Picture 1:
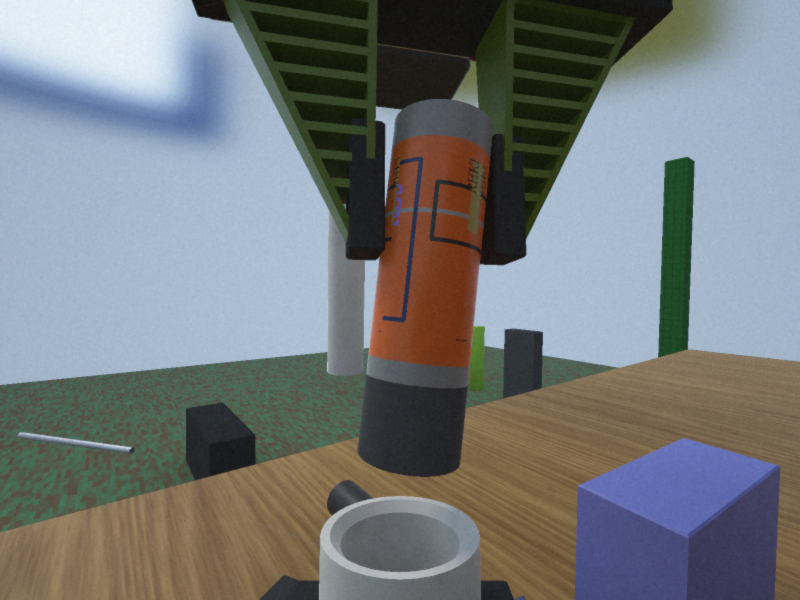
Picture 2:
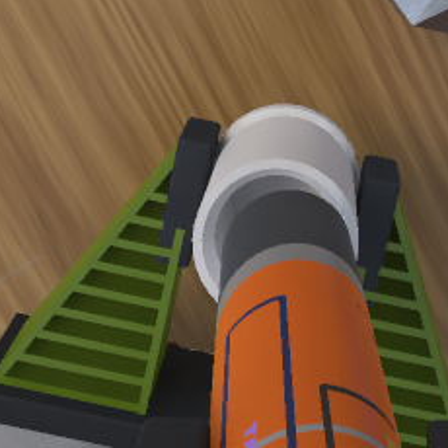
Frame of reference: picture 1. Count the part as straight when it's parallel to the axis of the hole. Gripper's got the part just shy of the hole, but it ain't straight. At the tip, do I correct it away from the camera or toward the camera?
Toward
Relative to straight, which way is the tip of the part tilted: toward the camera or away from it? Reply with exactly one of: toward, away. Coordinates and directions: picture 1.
away
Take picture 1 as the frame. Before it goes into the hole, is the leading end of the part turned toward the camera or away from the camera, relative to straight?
away
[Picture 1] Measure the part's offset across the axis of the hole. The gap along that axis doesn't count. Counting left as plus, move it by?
2 mm
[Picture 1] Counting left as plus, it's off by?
-2 mm
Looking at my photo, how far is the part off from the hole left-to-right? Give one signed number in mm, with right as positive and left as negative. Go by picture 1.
+2 mm
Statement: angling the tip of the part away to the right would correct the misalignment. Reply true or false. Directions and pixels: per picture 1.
true
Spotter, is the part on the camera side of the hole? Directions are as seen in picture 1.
No
